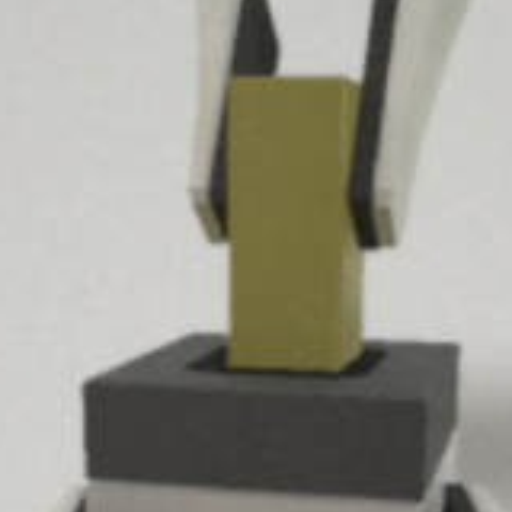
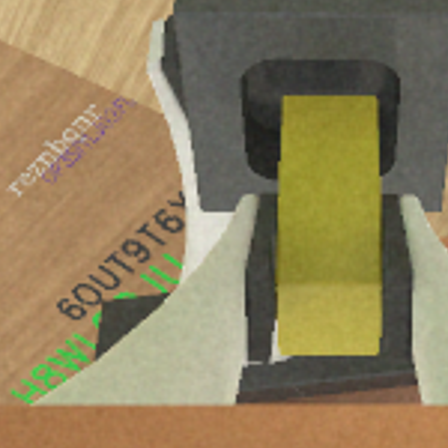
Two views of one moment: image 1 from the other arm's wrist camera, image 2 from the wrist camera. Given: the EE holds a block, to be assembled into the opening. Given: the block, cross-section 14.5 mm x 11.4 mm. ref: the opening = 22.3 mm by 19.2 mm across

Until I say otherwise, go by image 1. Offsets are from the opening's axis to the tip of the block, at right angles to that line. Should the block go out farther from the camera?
Yes

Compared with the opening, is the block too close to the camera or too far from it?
Too close

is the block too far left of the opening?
no
